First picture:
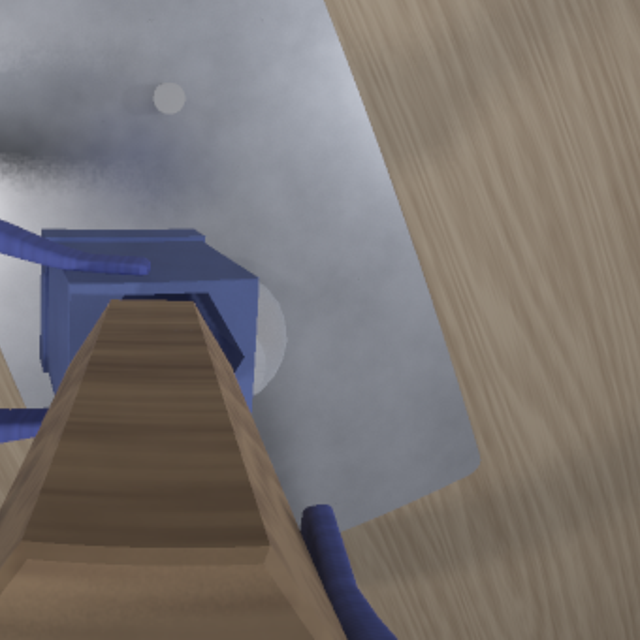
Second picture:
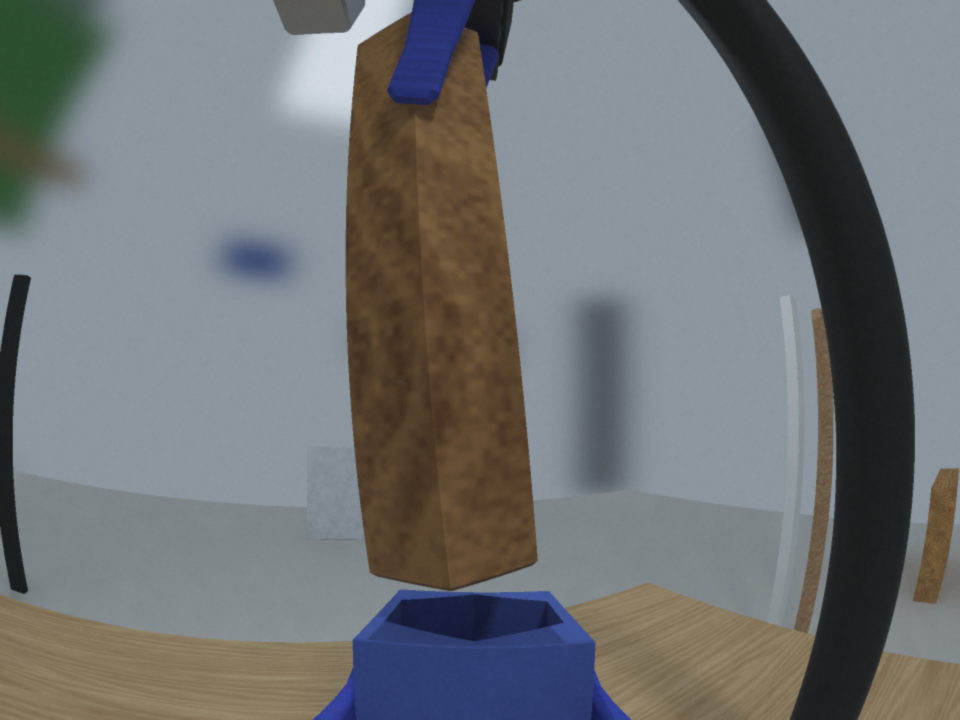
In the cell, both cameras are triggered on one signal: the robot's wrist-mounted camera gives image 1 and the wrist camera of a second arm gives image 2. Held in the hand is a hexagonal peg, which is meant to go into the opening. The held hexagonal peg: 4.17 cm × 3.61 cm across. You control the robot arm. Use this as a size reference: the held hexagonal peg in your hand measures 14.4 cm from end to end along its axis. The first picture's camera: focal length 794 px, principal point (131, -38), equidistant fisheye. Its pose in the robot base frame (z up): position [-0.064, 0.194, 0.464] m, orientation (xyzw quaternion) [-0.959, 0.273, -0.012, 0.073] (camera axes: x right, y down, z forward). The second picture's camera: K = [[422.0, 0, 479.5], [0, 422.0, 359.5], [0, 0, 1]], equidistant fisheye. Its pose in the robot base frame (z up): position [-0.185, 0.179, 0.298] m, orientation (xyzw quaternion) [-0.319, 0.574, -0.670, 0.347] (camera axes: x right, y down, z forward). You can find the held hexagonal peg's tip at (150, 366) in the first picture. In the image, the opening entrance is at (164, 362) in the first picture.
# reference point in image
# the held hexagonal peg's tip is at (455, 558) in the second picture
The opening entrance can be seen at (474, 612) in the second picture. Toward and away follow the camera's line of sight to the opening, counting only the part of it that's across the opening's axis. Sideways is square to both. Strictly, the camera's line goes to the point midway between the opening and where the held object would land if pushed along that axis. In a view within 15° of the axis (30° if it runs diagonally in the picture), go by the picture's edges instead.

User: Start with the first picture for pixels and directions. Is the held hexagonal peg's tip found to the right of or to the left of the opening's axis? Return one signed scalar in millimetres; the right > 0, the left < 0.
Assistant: -4

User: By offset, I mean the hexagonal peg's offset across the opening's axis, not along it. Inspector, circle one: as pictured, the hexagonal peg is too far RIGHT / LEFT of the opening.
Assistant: Left

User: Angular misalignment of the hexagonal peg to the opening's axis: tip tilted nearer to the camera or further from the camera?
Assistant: further

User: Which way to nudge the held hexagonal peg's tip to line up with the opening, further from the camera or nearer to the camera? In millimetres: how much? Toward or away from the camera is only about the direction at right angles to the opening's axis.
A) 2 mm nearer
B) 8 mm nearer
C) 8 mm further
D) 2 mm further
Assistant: C

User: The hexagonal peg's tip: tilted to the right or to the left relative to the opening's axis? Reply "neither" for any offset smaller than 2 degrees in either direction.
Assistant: right

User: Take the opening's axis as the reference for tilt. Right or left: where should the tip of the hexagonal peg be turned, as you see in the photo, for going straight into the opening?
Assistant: left

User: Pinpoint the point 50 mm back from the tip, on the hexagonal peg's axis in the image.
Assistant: (149, 423)

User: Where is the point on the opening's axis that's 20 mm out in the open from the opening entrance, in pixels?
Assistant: (181, 386)

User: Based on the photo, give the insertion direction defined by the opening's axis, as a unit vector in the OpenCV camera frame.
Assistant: [-0.18, 0.16, 0.97]

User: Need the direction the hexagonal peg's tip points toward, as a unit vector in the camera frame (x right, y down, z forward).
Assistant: [0.03, 0.27, 0.96]

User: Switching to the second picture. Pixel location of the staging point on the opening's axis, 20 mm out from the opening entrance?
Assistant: (474, 538)

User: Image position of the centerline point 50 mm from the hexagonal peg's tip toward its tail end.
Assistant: (435, 347)

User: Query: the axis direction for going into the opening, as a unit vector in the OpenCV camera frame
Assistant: [-0.01, 0.94, -0.33]

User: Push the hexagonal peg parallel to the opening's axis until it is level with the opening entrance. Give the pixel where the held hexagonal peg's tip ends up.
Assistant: (454, 620)

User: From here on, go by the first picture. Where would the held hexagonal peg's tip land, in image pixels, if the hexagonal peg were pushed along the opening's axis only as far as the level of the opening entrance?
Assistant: (138, 348)
